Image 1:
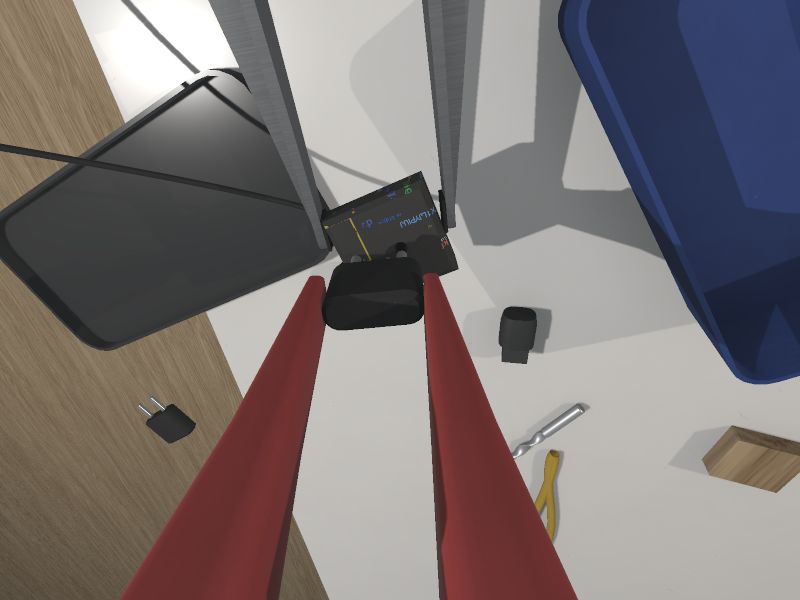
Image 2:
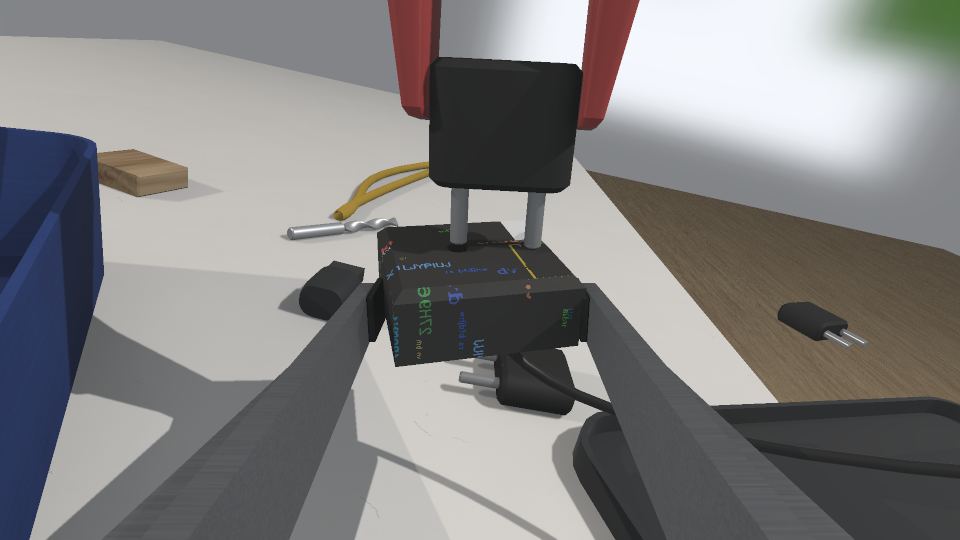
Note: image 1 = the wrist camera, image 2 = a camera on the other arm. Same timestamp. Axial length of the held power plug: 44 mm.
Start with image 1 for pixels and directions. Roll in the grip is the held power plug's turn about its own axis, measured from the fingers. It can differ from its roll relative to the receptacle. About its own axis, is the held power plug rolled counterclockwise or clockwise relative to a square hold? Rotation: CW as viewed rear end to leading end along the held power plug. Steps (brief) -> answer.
Across its leading end, its midline runs from (351, 260) to (406, 254)
Square in the fingers, that would run from (351, 257) to (406, 256)
So it's rolled about 5° counterclockwise
Final answer: counterclockwise
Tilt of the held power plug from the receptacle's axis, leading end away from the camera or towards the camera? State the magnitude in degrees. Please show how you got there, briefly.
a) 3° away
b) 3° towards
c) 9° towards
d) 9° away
If it were straight, the held power plug would be seen about 22° from end-on
It's seen about 25° from end-on
Its rear end leans 25 - 22 = 3° away from the camera, so its leading end points towards the camera
Final answer: b
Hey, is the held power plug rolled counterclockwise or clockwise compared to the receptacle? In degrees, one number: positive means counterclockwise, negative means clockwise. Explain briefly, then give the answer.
Across its leading end, its midline runs from (351, 260) to (406, 254)
Matched to the receptacle, that would run from (354, 267) to (404, 247)
So it's rolled about 17° clockwise
Final answer: -17
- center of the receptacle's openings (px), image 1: (379, 256)
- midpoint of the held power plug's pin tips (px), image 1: (379, 257)
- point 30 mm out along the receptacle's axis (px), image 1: (375, 288)
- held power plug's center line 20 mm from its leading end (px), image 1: (376, 279)
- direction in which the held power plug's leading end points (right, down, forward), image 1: [0.01, -0.50, 0.87]
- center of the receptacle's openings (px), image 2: (494, 245)
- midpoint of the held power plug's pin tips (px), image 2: (495, 244)
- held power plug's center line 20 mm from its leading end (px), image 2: (500, 167)
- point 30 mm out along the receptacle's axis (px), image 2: (500, 127)
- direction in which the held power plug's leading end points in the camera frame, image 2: [-0.05, 0.92, 0.39]
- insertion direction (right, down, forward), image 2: [-0.04, 0.90, 0.43]
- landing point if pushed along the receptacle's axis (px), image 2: (495, 245)
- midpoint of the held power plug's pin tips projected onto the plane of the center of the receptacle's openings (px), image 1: (379, 257)
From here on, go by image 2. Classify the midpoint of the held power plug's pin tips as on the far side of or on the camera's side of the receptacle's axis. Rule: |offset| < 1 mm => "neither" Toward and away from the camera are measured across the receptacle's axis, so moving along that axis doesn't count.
neither
